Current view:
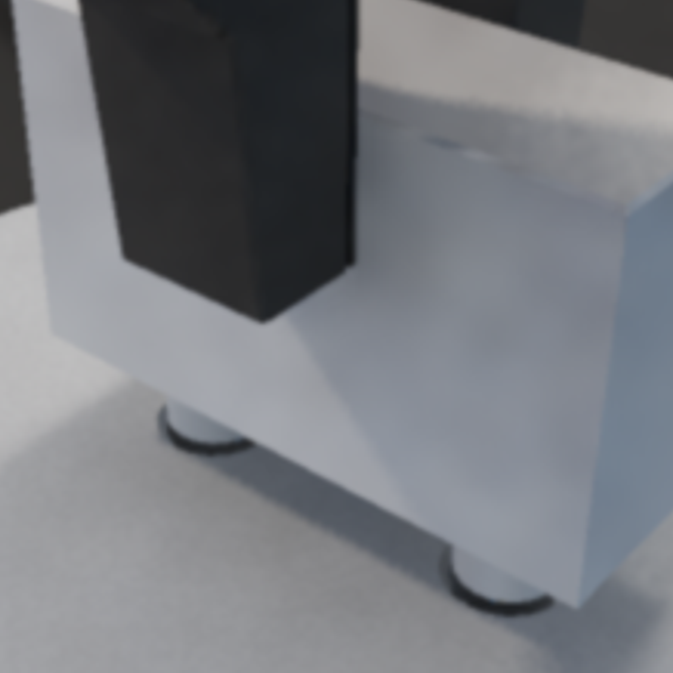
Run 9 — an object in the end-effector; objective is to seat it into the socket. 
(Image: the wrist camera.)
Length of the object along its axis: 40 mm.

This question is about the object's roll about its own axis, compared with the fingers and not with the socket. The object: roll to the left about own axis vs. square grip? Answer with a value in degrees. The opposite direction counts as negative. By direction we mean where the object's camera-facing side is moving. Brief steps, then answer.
Across its bottom, its midline runs from (182, 400) to (551, 592)
Square in the fingers, that would run from (182, 400) to (551, 592)
So it's rolled about 0°
=> 0
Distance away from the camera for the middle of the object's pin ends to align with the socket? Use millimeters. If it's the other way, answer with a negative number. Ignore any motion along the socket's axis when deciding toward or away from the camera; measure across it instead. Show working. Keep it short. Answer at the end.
Bottom at (353, 488), socket at (352, 490)
Gap along the axis ≈ 0.2 mm
Pushed straight in, it lands at (353, 490)
Its miss has a component of 0.6 px nearer to the camera
Scale that way ≈ 7.59 px/mm
Offset = 0.6 / 7.59 = 0.1 mm
=> 0.1
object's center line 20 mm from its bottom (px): (357, 287)
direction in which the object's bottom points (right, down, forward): [-0.01, 0.82, 0.57]
